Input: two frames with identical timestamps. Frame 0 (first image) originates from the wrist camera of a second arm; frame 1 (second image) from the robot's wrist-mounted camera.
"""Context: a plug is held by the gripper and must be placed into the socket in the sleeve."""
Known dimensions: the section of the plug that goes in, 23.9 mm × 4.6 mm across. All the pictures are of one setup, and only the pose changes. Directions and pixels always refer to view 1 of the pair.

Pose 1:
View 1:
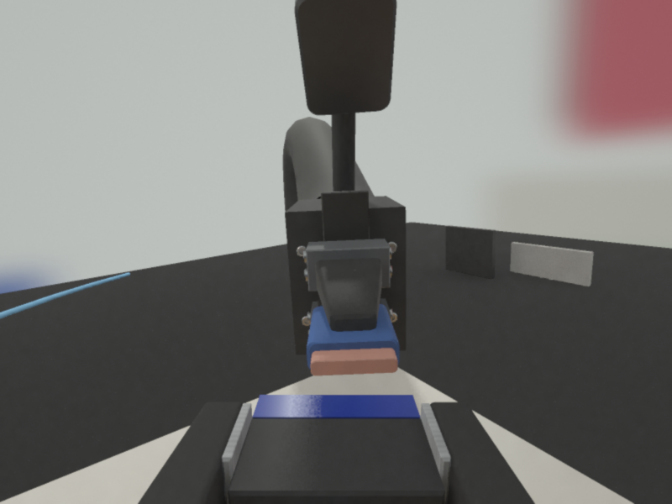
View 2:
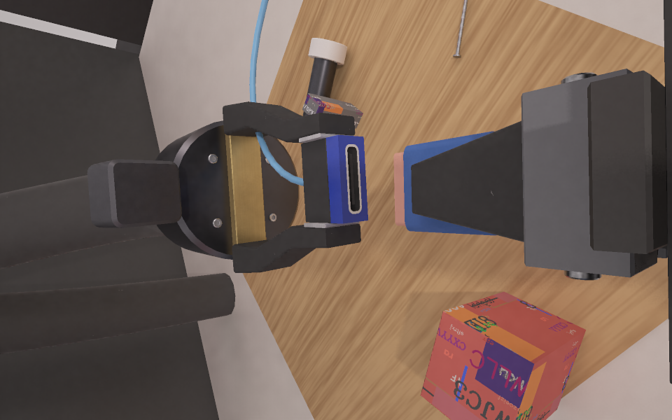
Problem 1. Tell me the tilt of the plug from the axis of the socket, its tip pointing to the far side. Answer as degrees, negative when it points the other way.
0
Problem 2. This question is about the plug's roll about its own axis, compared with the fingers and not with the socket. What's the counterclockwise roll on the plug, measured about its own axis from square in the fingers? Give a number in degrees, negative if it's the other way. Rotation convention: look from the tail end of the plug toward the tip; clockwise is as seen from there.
0
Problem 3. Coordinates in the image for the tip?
(354,367)
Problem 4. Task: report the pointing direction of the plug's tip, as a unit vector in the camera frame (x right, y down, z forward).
[0.00, 0.23, -0.97]

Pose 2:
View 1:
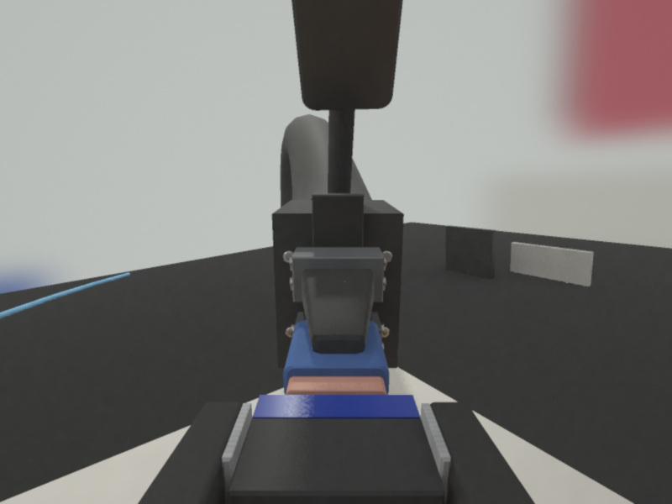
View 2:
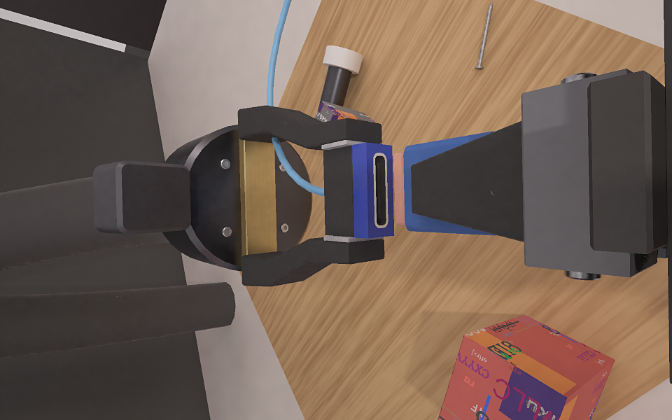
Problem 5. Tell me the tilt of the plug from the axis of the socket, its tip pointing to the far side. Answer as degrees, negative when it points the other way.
0
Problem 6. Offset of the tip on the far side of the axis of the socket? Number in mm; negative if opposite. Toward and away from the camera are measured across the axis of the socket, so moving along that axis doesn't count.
0
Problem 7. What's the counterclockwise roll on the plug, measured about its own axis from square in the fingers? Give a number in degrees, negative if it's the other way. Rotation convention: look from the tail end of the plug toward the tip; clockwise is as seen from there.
0
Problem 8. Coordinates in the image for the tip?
(336,398)
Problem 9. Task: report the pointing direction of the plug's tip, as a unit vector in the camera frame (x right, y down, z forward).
[0.00, 0.24, -0.97]

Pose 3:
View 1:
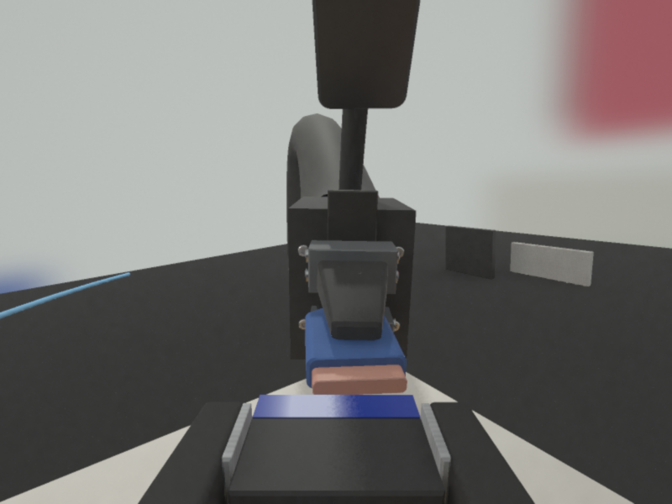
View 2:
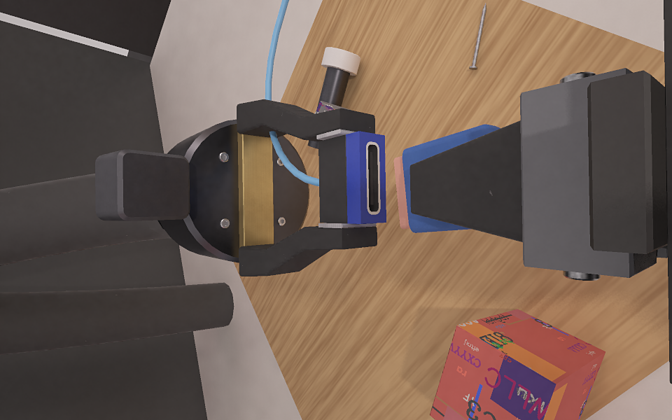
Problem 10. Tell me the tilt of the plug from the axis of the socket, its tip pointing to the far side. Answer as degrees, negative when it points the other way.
4
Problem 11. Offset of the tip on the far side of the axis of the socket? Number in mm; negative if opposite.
0
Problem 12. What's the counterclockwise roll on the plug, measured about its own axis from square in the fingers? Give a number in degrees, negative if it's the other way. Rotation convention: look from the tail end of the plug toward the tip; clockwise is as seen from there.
0
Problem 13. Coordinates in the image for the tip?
(360,387)
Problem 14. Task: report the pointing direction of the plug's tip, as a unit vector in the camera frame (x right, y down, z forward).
[0.09, 0.29, -0.95]
